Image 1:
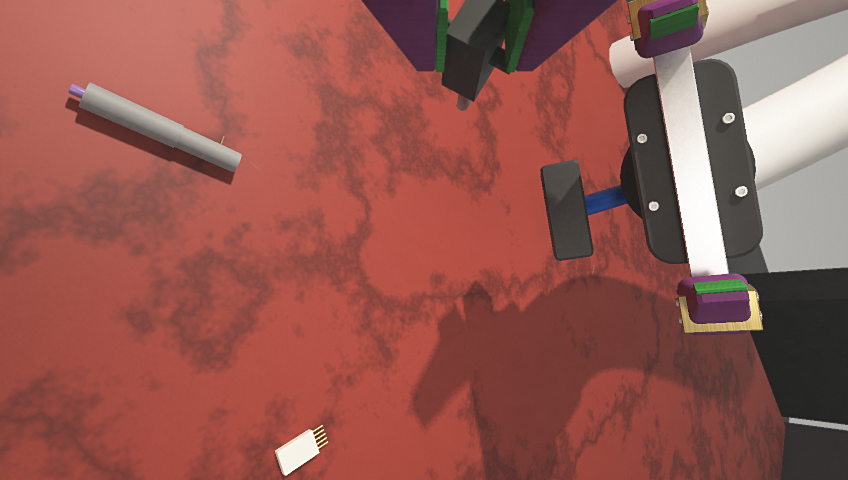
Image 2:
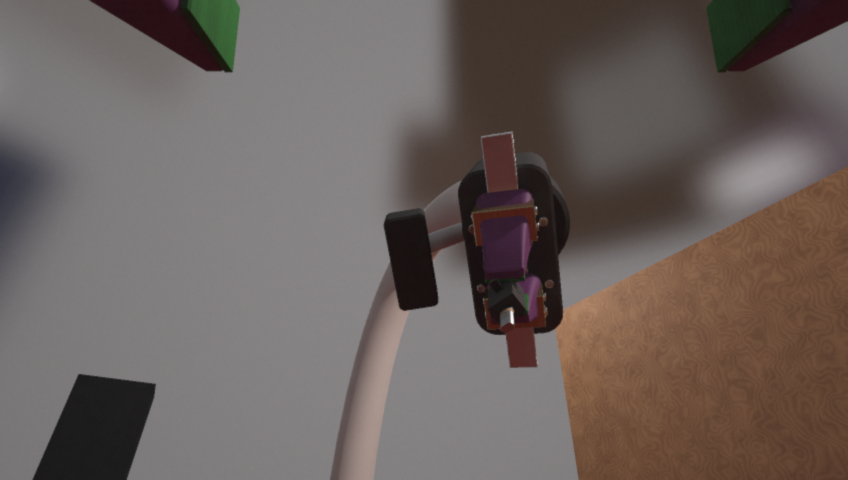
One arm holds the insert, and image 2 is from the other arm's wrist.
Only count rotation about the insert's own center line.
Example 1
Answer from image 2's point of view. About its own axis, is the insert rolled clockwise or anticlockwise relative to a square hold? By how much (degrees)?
anticlockwise, 30°
